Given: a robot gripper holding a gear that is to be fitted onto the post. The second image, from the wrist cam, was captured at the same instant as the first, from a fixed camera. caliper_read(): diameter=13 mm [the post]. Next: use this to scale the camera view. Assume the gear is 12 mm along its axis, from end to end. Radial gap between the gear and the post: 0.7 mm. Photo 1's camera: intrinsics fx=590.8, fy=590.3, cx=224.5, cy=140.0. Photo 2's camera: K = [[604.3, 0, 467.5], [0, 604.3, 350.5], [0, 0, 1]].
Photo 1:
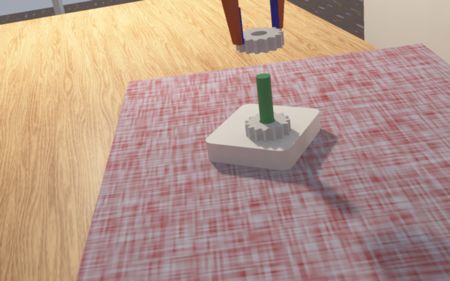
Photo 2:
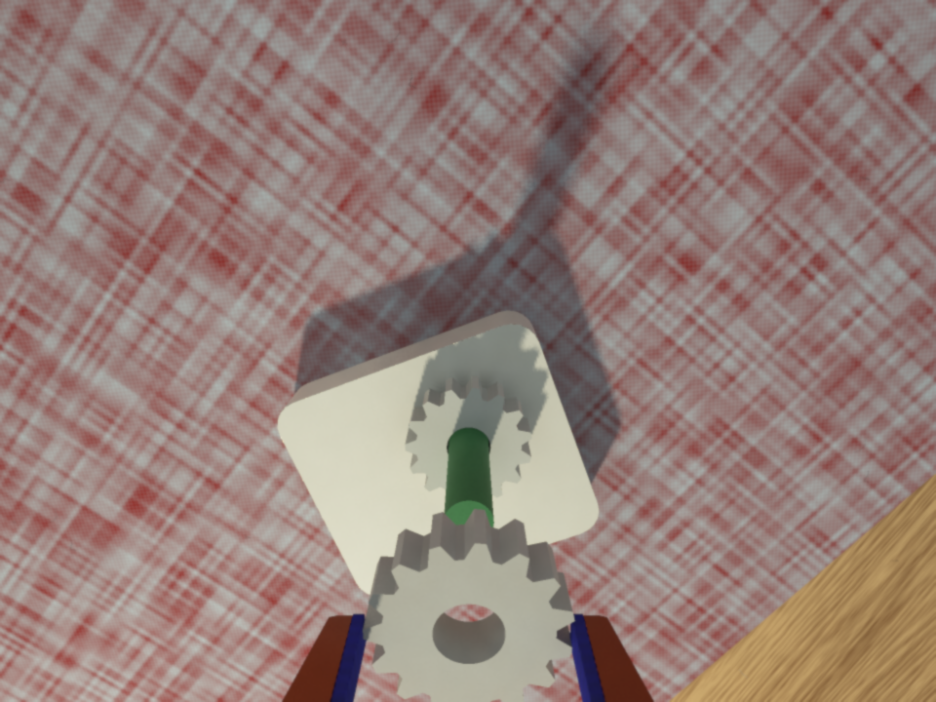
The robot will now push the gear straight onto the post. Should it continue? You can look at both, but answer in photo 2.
Yes. It's lined up and straight, so slide it straight on.
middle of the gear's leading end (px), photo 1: [260, 46]
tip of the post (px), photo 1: [263, 75]
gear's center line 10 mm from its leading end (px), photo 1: [259, 35]
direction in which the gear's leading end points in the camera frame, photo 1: [0.12, 0.90, 0.43]
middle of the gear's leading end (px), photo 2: [468, 594]
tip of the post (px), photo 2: [468, 523]
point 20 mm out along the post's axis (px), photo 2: [468, 573]
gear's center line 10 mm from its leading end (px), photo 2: [468, 628]
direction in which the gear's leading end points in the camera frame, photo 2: [0.00, -0.29, 0.96]
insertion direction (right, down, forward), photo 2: [0.00, -0.29, 0.96]
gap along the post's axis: 26.9 mm
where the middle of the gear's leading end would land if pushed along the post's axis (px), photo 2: [468, 523]
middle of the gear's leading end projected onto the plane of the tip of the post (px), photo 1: [262, 75]
